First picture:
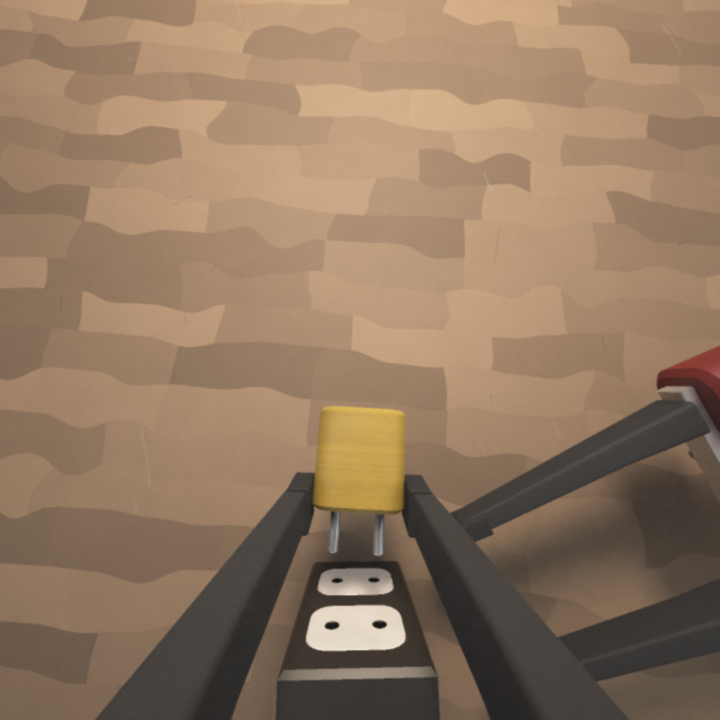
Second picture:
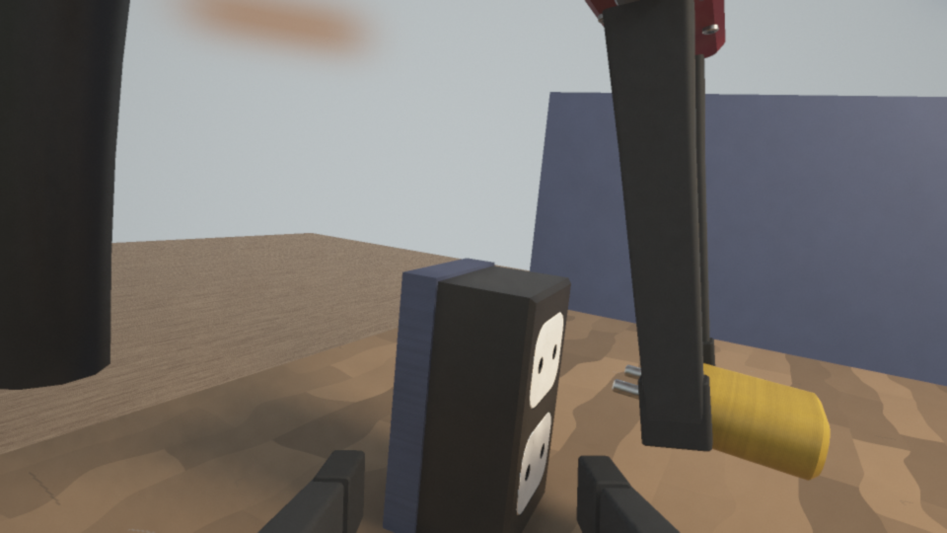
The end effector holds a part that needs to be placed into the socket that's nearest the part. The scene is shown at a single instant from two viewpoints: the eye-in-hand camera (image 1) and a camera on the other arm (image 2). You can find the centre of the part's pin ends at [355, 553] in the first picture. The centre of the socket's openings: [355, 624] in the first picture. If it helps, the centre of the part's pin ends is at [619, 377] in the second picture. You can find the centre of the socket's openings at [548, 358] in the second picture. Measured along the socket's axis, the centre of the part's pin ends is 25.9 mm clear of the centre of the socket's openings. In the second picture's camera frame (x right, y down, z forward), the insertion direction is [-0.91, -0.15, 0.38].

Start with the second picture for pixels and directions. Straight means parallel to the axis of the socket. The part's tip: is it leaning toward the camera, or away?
away

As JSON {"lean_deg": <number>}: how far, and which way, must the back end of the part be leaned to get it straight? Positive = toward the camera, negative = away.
{"lean_deg": -3}

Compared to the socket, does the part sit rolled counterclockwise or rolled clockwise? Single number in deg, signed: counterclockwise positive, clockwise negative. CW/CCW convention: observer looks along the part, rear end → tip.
0

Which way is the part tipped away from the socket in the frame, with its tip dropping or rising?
rising
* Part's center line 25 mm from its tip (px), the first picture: [358, 489]
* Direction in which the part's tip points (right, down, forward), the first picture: [-0.06, 0.96, -0.26]
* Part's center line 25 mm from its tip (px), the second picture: [695, 399]
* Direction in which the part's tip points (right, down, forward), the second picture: [-0.88, -0.21, 0.43]
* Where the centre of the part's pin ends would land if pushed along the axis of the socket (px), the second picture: [547, 361]
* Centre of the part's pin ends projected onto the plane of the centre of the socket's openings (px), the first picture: [355, 623]
